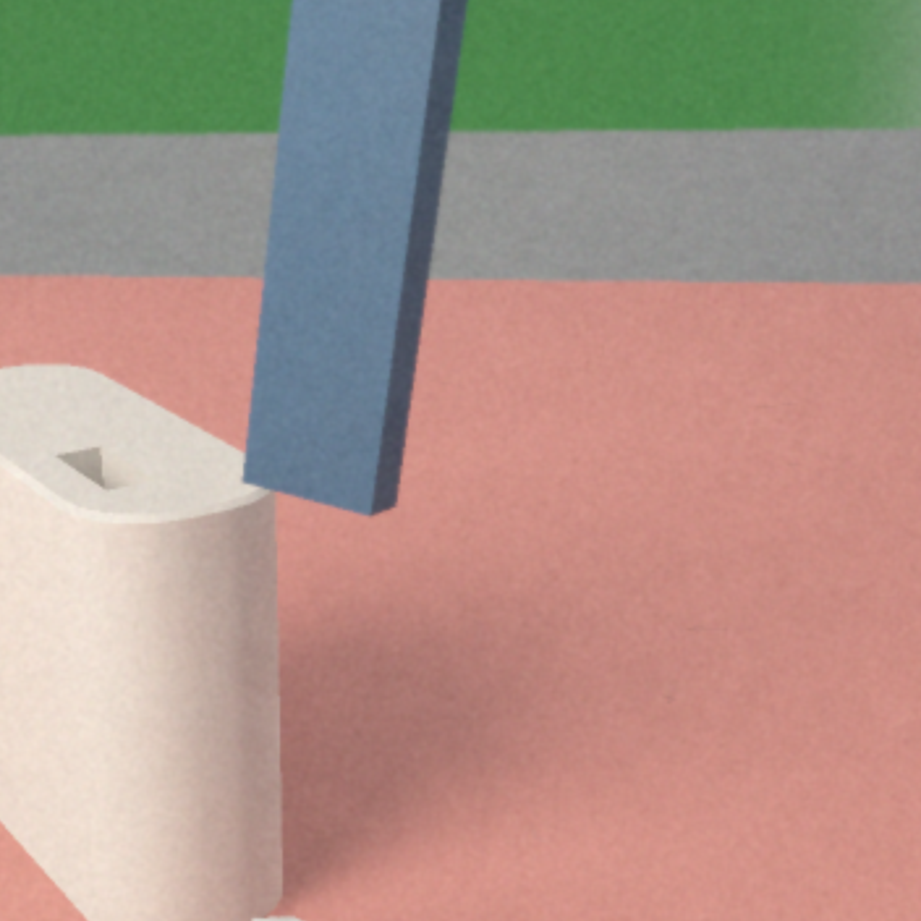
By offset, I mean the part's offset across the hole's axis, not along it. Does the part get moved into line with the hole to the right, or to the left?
left

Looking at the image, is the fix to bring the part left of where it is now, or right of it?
The fix is to bring it left.

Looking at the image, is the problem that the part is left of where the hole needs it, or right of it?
It's right of it.

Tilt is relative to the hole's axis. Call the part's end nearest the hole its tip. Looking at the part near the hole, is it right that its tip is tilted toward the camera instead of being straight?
Yes

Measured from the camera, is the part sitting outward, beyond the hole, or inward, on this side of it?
Inward

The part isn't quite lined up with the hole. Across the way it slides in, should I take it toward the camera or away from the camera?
away

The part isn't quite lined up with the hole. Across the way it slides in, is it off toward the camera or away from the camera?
toward

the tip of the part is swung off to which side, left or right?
left
